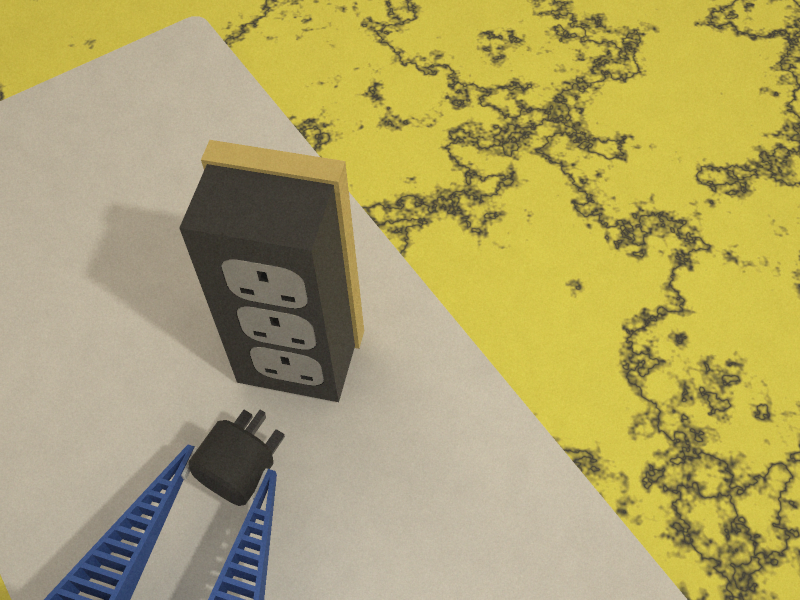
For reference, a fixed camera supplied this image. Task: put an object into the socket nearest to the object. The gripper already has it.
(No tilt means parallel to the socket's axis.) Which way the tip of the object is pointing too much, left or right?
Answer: It points too much to the right.
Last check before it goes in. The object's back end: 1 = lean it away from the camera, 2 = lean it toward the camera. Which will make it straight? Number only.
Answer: 2
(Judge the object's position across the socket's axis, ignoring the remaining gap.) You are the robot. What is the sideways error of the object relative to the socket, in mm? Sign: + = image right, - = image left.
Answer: -4 mm
